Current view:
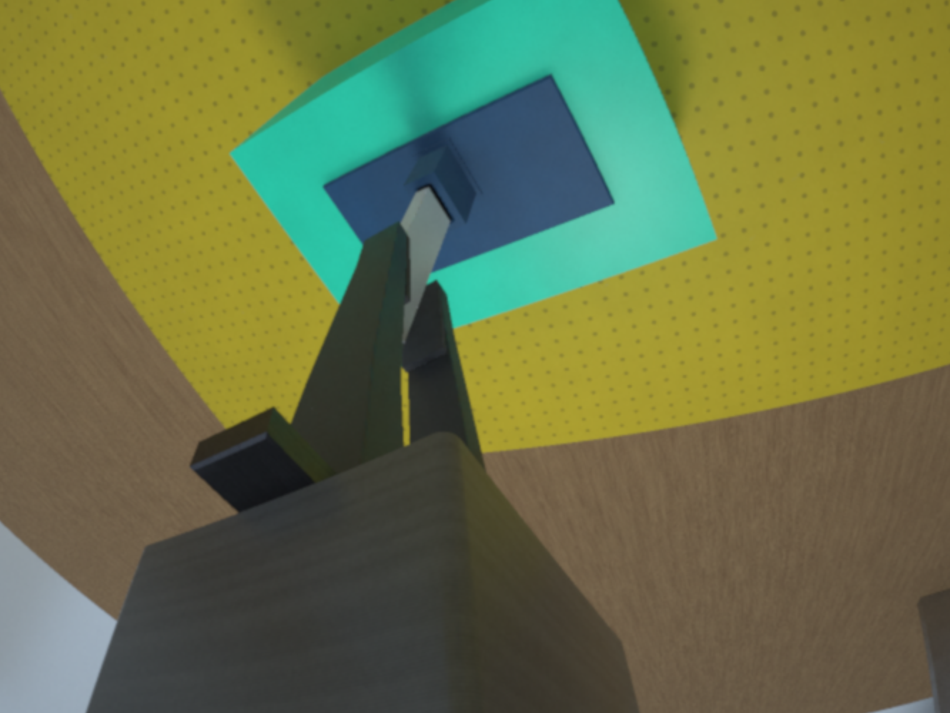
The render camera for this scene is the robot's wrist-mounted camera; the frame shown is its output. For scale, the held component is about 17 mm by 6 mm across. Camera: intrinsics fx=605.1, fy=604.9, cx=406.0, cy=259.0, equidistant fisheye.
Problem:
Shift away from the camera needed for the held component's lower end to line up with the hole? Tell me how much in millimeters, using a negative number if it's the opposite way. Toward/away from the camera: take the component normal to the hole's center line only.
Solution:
-0.3
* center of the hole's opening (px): [434, 205]
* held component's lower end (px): [433, 207]
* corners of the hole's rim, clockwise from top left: [415, 190], [430, 183], [453, 220], [438, 226]
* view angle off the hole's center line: 31°
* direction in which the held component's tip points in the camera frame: [0.25, -0.55, 0.80]
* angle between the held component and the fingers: 17°
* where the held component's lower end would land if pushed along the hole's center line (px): [433, 205]
